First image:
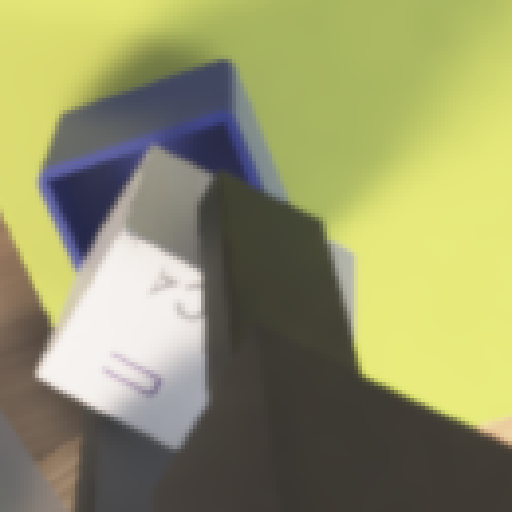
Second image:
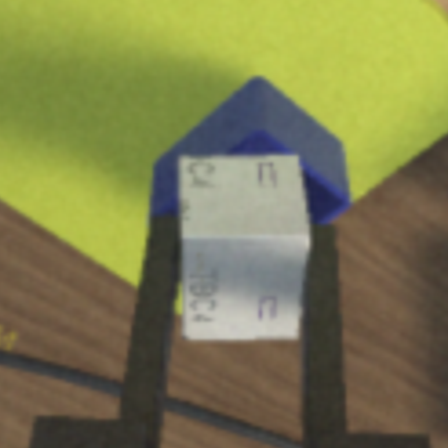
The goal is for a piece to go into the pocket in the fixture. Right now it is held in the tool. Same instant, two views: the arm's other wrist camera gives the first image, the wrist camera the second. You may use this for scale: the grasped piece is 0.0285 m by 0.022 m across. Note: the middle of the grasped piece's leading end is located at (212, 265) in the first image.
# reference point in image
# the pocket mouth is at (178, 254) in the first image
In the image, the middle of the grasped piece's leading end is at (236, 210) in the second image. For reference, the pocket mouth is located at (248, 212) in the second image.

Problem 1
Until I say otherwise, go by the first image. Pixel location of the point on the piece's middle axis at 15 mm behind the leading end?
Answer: (198, 332)
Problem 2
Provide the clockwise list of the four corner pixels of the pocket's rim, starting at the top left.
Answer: (46, 180), (225, 120), (306, 327), (133, 379)
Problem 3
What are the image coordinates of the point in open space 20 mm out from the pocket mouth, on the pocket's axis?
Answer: (171, 340)
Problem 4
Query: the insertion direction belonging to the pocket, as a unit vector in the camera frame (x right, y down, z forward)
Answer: [0.05, -0.28, 0.96]
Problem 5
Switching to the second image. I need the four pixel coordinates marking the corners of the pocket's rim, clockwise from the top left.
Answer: (153, 222), (259, 134), (345, 203), (239, 281)
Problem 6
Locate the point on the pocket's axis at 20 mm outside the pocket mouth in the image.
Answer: (249, 281)
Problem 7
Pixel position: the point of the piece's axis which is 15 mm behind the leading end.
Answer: (240, 265)
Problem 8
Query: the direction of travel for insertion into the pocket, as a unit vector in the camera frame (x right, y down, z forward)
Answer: [-0.02, -0.70, 0.71]
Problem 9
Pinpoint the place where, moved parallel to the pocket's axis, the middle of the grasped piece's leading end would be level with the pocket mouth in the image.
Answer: (236, 198)
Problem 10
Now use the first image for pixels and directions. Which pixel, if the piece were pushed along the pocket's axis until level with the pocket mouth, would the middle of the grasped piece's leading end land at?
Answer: (212, 251)
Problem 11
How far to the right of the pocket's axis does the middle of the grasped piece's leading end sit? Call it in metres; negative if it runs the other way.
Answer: +0.0045
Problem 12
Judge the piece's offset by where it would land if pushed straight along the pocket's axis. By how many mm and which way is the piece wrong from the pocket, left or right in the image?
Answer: 4.5 mm right
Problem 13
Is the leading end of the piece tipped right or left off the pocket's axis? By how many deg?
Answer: 5 degrees right
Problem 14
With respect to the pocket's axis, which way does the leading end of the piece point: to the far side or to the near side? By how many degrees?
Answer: 2 degrees to the near side
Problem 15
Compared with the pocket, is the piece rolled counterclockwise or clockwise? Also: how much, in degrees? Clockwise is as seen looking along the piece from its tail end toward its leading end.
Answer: 42 degrees counterclockwise
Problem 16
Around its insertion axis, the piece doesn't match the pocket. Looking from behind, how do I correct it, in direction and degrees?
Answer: Clockwise by 42°
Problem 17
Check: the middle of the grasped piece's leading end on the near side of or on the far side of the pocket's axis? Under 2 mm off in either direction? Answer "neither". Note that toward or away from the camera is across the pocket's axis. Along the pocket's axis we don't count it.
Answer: neither
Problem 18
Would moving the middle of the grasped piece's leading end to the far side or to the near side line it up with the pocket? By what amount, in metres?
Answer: 0.0008 m to the far side
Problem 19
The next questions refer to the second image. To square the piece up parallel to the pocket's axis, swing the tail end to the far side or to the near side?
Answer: near side
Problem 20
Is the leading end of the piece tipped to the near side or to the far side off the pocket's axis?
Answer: near side
